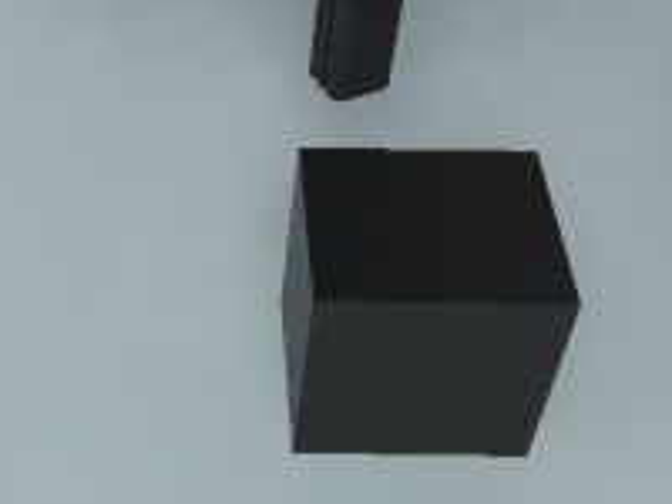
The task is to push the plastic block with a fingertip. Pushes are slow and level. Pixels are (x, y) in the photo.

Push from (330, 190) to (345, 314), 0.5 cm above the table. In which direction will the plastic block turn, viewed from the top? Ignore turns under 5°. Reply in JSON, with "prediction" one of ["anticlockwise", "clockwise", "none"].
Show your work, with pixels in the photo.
In the photo, it goes mostly down.
The center of mass is at (413, 303). Projected to the push's height, it's at (400, 363).
The push's line passes left of the center of mass.
Pushing down, left of the center of mass, turns it counterclockwise.
Answer: {"prediction": "anticlockwise"}
